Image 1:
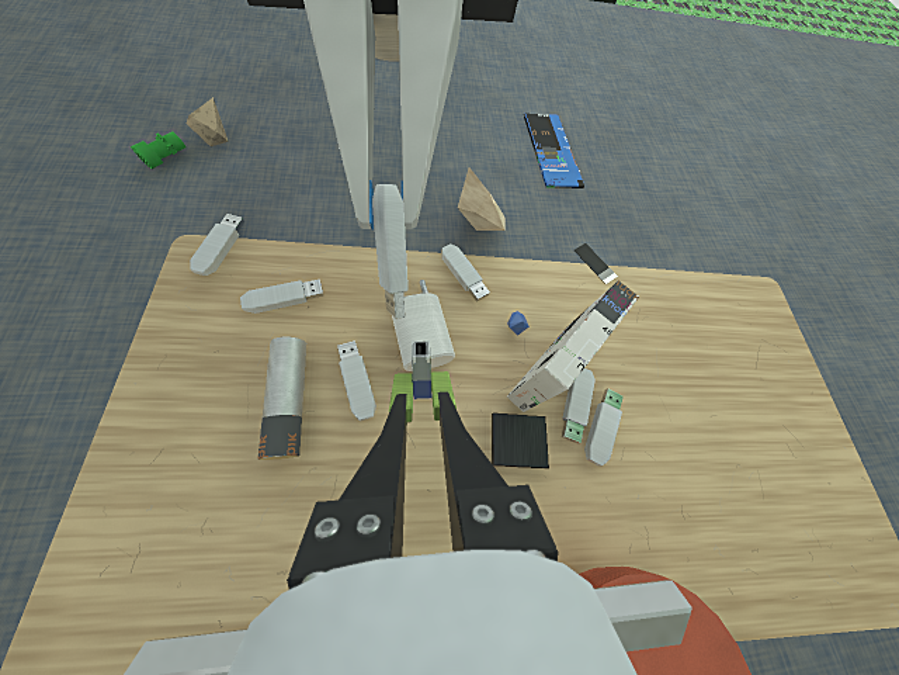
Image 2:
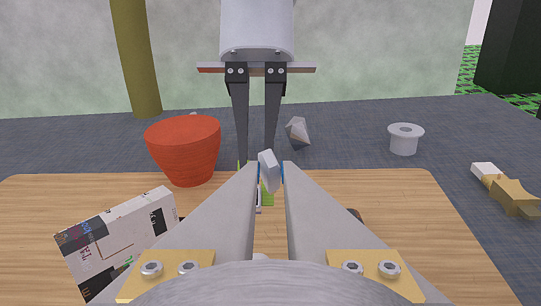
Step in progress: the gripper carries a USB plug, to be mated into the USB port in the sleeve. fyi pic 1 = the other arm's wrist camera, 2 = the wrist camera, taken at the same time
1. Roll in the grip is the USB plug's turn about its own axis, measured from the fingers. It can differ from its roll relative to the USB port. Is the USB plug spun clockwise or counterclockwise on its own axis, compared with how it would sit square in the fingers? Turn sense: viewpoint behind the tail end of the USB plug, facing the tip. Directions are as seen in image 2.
Counterclockwise

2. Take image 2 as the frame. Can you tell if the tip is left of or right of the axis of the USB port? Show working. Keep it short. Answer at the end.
Tip at (269, 185), USB port at (254, 196)
Gap along the axis ≈ 19.7 mm
Pushed straight in, it lands at (269, 192)
Its miss has a component of 15.2 px right
Scale that way ≈ 1.4 px/mm
Offset = 15.2 / 1.4 = 10.9 mm
Answer: Right

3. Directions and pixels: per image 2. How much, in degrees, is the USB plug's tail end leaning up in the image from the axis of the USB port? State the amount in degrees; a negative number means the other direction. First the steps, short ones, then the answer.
Tip at (269, 185)
50 mm back along its center line: (269, 160)
If it were straight, that would be at (269, 160)
The difference has a component of 0.3 px up in the image
At about 1.84 px/mm, that's 0.3 / 1.84 = 0.2 mm
Its tail end leans asin(0.2 / 50) = 0° that way
Answer: 0

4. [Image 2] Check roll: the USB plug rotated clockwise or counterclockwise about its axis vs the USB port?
Counterclockwise

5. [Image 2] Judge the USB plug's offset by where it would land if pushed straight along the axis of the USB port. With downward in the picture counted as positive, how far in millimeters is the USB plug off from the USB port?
-2.7 mm

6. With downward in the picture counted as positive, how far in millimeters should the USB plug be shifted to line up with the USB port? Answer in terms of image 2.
+2.7 mm
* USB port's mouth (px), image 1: (420, 348)
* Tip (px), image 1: (395, 313)
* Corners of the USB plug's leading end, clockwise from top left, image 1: (386, 310), (395, 308), (405, 317), (395, 319)
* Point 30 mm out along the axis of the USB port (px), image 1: (418, 289)
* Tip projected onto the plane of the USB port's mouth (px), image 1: (398, 352)

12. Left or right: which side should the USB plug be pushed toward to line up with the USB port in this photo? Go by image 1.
right
